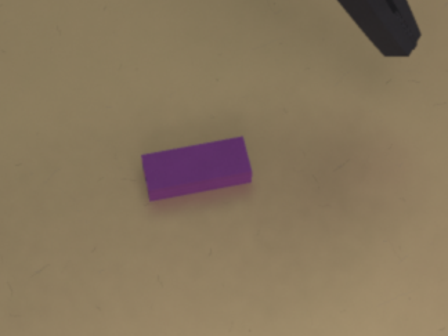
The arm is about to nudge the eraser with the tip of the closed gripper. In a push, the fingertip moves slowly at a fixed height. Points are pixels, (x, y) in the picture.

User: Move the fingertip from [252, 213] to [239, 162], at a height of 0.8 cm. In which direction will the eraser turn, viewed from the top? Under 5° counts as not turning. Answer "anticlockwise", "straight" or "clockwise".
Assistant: anticlockwise
